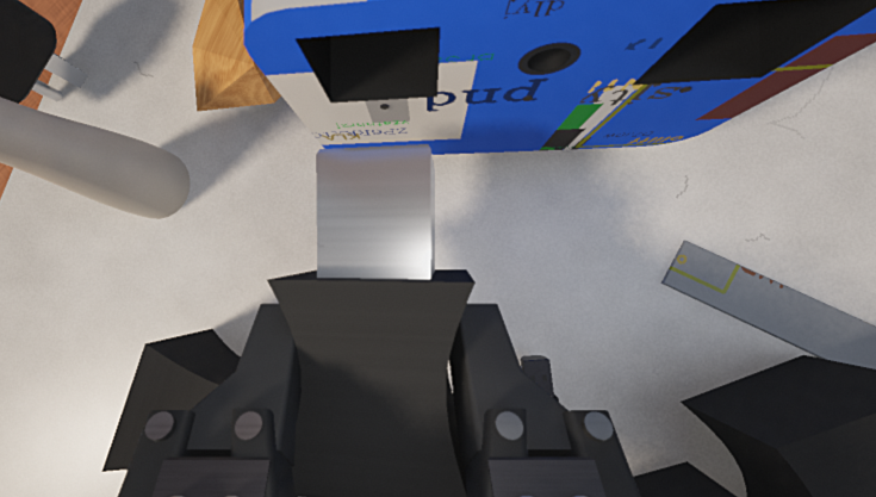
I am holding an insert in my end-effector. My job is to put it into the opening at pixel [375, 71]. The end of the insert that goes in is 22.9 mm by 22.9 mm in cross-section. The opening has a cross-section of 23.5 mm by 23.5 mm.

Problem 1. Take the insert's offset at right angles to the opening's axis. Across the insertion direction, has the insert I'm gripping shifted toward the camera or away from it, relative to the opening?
It has shifted away from the camera.
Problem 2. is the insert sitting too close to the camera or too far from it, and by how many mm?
too far from the camera, 14.5 mm
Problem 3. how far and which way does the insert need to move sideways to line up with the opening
1.2 mm left
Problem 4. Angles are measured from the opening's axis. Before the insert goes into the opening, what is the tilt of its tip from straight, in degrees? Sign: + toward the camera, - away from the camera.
+5°
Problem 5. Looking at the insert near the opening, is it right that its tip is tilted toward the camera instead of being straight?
Yes
